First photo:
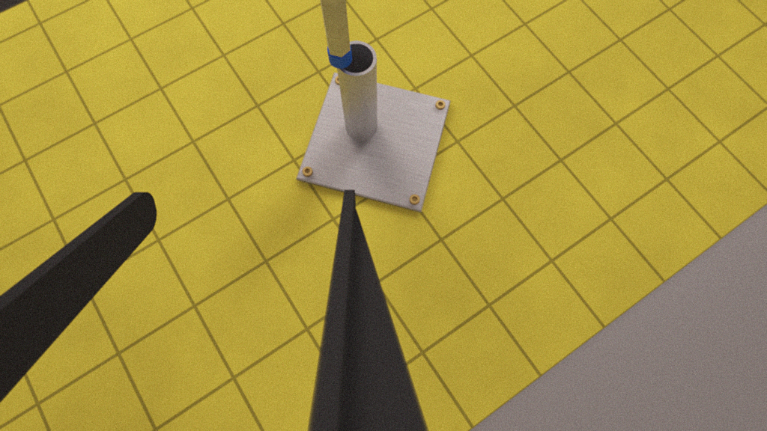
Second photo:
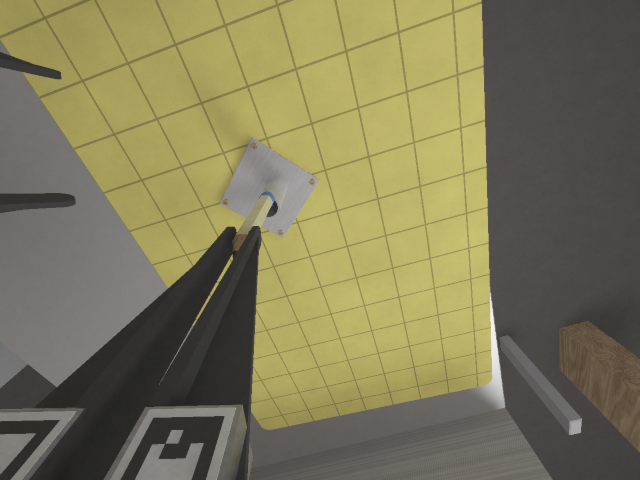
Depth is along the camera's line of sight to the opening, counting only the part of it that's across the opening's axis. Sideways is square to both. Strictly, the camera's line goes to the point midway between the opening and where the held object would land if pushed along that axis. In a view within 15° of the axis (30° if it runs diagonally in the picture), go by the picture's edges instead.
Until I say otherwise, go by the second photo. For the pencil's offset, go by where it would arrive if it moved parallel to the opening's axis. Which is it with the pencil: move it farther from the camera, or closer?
Move it farther from the camera, 6.6 mm.

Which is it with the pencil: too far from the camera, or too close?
Too close to the camera, 6.6 mm.

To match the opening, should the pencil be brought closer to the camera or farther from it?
Farther
